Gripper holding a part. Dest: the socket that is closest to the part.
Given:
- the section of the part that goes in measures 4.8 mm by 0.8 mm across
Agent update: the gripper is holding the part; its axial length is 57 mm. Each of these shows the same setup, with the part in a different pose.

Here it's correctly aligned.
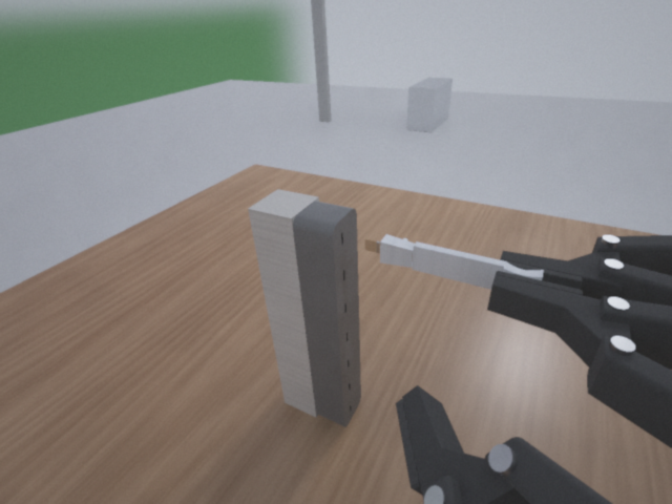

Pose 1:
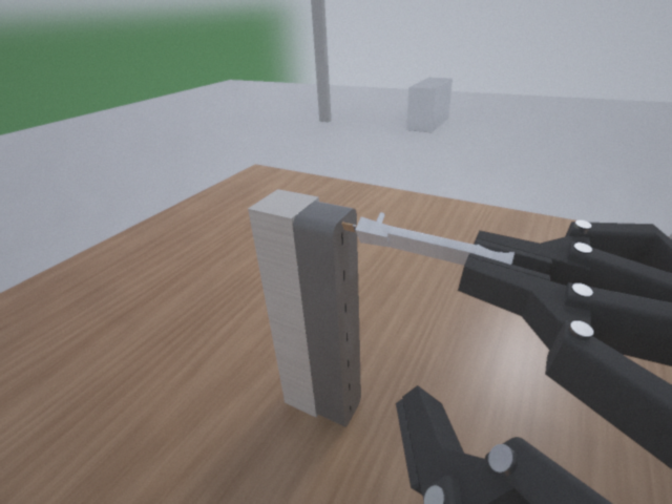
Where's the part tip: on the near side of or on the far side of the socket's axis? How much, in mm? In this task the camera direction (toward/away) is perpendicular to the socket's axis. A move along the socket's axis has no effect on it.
3.1 mm to the near side

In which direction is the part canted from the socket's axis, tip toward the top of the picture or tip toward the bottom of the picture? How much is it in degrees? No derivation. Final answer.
0.7° up

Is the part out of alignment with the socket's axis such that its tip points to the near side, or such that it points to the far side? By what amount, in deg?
1.6° to the near side

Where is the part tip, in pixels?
[343, 225]
